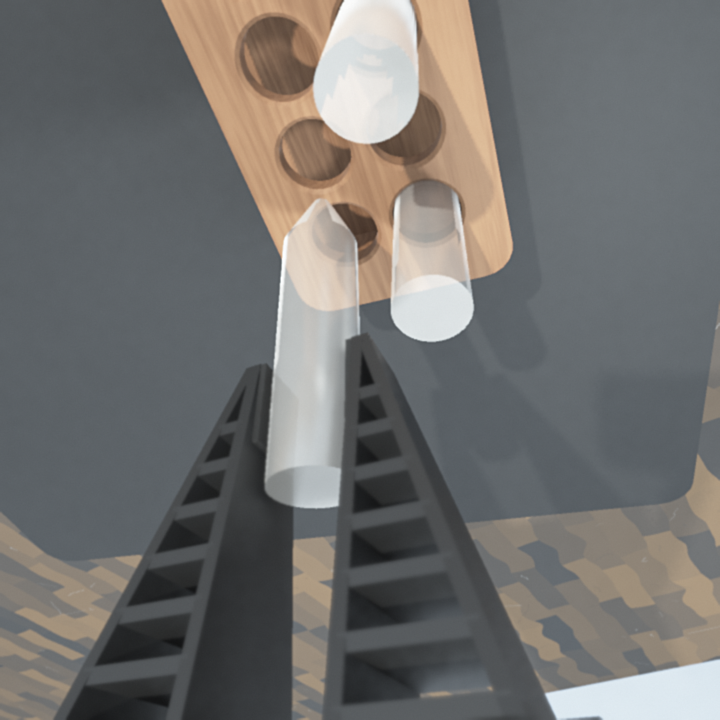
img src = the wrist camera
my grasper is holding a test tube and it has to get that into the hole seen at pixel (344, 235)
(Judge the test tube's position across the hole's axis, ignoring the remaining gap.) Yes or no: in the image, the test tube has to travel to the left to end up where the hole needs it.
No
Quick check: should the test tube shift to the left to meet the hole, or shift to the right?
It should shift to the right.
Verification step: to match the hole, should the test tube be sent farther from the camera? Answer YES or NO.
YES
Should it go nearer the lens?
No
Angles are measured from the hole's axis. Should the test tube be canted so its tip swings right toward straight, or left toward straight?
Right
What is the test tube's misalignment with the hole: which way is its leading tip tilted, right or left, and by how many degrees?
Left, 7 degrees
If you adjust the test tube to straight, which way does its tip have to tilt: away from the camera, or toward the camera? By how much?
Away from the camera, 11 degrees
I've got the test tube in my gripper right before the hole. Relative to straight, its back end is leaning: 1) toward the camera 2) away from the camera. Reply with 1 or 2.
2
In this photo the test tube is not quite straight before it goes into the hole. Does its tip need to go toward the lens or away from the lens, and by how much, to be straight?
Away from the lens, 11°
